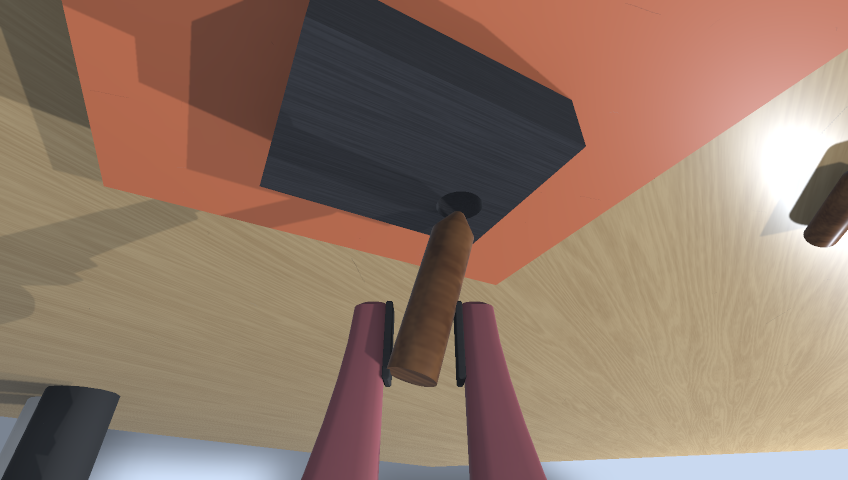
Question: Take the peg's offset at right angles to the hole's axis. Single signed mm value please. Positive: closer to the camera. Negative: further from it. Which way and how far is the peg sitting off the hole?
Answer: -2.6

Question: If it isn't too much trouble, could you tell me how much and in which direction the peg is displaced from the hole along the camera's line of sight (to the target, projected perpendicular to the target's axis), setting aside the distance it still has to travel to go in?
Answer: 2.6 mm away from the camera

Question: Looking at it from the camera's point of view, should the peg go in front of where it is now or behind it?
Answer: front

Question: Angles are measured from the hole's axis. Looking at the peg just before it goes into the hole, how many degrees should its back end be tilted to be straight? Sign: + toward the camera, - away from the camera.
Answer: -2°

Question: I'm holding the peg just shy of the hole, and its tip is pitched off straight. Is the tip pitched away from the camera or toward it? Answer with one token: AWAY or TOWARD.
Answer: AWAY

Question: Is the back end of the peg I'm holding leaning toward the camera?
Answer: Yes.

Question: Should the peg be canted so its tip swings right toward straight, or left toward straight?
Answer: Left
